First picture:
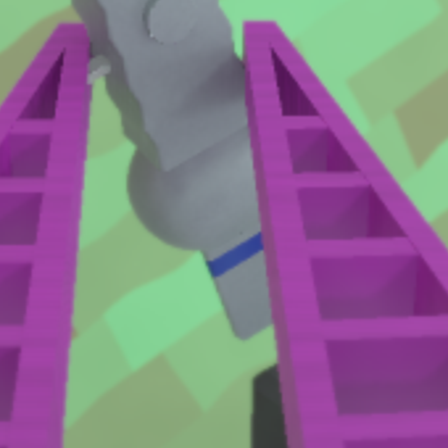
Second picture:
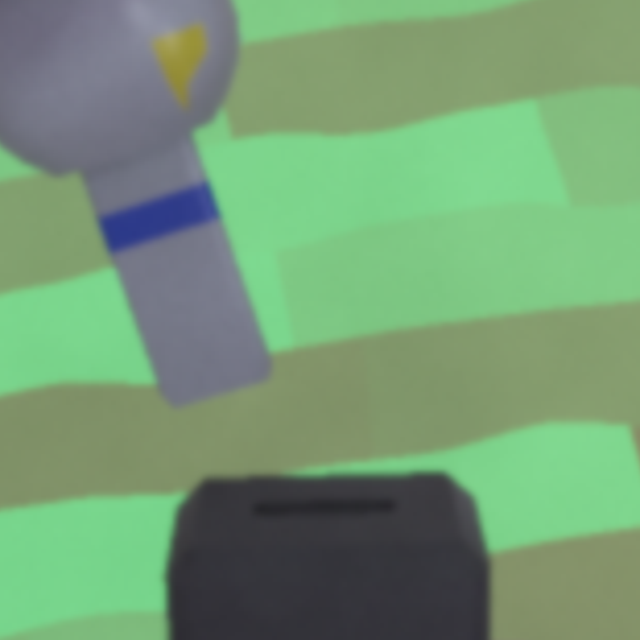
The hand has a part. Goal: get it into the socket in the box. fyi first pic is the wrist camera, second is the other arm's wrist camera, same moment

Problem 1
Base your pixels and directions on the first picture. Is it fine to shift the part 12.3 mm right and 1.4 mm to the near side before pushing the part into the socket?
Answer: No. Swing the part's back end 15° right and 10° to the far side, pivoting on its leading end. Twist it 13° counterclockwise, as seen from its back end. Then make that move, and slide it straight in.

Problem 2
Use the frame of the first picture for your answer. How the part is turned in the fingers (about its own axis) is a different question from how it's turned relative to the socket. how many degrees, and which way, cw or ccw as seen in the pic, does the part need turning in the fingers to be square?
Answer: 27° cw

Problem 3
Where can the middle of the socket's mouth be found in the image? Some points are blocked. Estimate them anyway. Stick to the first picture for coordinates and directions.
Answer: [352, 369]

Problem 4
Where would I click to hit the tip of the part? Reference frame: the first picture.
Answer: [264, 324]

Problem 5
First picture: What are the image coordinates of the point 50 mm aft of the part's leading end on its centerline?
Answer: [155, 26]

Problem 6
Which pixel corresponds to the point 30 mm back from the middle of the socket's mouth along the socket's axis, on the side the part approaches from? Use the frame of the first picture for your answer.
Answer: [364, 182]

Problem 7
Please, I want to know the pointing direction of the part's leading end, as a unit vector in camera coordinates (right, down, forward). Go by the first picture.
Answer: [0.26, 0.81, 0.52]

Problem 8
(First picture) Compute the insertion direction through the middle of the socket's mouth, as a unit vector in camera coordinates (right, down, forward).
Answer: [-0.01, 0.92, 0.40]

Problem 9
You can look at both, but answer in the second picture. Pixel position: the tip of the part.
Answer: [221, 392]

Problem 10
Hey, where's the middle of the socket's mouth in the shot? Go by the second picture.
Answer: [323, 507]

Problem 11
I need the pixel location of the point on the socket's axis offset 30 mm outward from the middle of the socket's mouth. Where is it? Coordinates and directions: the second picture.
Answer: [314, 94]

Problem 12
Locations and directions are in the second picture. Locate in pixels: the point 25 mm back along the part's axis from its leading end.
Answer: [110, 82]

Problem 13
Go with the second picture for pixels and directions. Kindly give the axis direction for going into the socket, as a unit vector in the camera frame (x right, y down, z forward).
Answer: [0.00, 0.92, 0.39]

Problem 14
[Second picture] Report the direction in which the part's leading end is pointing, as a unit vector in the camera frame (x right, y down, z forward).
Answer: [0.31, 0.90, 0.32]

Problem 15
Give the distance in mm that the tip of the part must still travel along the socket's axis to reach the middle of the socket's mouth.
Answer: 6.1 mm

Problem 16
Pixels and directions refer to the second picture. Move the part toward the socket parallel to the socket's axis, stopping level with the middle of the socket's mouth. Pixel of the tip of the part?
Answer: [224, 469]

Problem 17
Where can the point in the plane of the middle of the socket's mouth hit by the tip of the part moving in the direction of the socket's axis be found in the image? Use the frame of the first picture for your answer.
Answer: [264, 359]

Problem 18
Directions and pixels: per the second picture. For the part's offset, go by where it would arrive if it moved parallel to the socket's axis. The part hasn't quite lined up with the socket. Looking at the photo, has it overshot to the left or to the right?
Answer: It has overshot to the left.

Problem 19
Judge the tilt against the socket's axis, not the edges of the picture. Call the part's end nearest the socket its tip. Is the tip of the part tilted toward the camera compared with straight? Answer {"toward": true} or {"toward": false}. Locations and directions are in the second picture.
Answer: {"toward": true}

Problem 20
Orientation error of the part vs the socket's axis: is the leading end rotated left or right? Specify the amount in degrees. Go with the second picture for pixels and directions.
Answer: right, 17°

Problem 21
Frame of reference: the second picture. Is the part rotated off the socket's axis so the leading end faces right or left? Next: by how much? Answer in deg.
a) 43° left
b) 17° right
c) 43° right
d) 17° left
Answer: b
